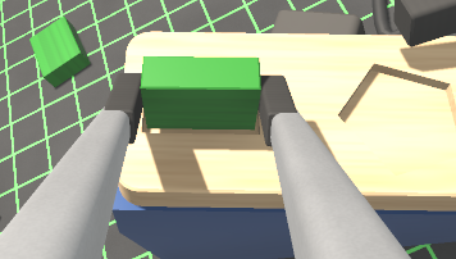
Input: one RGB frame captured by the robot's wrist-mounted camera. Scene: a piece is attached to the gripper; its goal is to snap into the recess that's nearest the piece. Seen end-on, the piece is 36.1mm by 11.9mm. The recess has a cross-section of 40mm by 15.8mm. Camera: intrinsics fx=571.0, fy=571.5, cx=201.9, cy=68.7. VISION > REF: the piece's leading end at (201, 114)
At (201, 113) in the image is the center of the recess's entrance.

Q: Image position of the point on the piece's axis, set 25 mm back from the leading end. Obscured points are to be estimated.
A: (201, 73)
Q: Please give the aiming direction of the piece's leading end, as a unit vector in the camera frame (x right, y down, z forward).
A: [0.00, 0.56, 0.83]
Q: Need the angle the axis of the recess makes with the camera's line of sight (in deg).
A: 30°
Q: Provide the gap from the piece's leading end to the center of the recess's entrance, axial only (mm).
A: 1.2 mm
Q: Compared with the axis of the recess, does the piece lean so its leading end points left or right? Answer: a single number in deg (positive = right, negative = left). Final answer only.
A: 0
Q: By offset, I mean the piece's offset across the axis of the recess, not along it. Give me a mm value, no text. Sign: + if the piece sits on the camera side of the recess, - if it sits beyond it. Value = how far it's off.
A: 1.2
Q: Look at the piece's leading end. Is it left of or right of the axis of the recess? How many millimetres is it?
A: 0.0 mm
